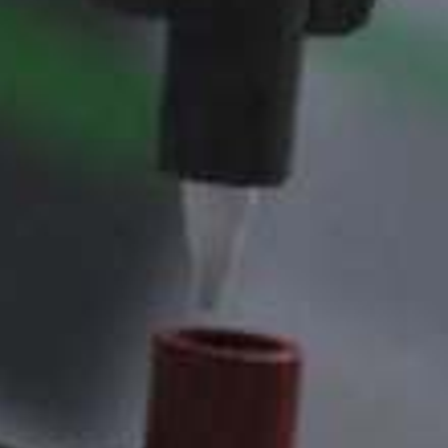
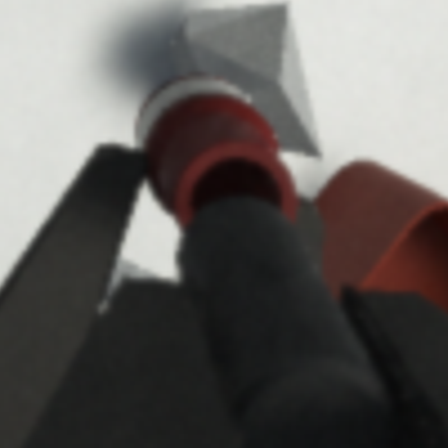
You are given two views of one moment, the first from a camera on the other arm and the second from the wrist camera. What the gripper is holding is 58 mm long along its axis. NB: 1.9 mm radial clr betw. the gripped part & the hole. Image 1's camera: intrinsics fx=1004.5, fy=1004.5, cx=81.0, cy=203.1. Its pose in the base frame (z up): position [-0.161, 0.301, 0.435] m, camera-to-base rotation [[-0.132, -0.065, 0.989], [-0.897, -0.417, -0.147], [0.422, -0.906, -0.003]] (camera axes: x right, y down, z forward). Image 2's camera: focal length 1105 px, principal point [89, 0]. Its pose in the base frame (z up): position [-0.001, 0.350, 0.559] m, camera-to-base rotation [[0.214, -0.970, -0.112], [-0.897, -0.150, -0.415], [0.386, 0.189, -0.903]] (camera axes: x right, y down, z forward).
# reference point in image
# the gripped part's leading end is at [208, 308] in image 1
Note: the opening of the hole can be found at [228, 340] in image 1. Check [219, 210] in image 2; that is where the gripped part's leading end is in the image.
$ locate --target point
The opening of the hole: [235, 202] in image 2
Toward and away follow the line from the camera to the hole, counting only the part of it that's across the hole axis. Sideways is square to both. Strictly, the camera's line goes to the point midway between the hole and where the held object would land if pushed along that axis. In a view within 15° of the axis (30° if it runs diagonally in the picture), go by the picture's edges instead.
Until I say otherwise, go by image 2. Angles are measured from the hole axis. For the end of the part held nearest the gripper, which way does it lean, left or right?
left

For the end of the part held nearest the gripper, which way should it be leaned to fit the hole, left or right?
right

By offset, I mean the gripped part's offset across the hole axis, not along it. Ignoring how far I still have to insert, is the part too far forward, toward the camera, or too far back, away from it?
It's too far forward.

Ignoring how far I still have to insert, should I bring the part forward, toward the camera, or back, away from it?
I should bring it back.

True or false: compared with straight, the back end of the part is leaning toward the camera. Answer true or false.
false

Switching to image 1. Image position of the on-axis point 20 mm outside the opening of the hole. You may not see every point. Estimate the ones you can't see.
[243, 178]

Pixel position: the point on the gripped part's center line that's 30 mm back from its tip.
[232, 60]

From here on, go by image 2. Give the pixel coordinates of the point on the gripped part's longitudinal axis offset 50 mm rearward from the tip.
[293, 396]

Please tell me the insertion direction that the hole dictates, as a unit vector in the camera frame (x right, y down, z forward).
[-0.05, -0.13, 0.99]

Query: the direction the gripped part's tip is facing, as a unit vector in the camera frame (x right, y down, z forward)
[-0.03, -0.18, 0.98]

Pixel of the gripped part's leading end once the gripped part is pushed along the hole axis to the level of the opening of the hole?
[215, 201]

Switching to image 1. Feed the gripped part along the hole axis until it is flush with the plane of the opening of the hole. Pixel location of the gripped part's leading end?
[205, 339]
